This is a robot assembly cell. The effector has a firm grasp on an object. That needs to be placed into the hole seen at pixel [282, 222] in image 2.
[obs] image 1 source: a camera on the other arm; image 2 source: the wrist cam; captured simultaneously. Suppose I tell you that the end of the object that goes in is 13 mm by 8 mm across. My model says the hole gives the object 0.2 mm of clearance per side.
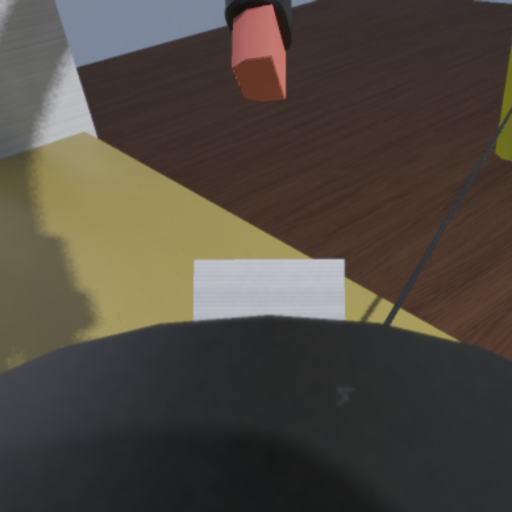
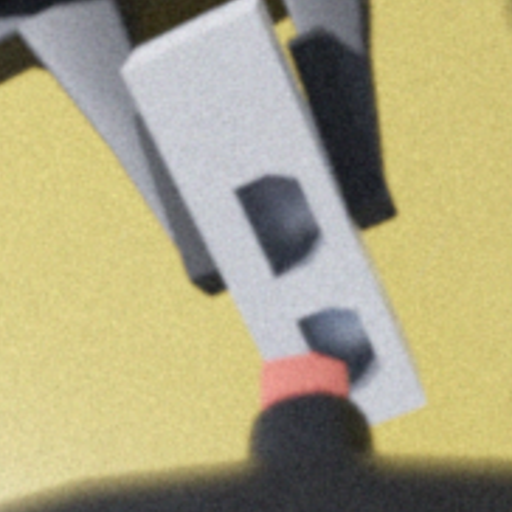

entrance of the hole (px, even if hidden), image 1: [261, 298]
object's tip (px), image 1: [258, 82]
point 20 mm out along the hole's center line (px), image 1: [261, 184]
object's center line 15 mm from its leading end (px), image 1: [259, 13]
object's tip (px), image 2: [313, 409]
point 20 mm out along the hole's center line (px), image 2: [281, 273]
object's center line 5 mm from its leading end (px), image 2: [314, 434]
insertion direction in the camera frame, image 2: [0.01, -0.50, 0.87]
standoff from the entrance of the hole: 43.2 mm
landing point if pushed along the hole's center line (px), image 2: [308, 268]
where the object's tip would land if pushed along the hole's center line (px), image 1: [258, 305]

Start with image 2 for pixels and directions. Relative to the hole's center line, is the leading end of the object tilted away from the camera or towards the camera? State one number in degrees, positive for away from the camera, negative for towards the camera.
-3

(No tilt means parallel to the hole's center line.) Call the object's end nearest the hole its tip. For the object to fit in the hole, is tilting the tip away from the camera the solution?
Yes

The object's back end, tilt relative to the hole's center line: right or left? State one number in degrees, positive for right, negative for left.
+1

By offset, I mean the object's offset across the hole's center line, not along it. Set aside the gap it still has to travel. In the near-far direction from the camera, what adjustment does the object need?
Move it nearer the camera.

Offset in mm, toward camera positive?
-6.2 mm

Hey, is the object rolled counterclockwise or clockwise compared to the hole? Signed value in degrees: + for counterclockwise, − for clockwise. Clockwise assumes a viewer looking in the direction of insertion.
-12

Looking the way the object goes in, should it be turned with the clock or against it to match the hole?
Against it

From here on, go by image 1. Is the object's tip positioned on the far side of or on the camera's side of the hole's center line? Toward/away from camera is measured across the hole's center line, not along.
far side

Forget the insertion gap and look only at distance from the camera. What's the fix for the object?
Move it toward the camera.
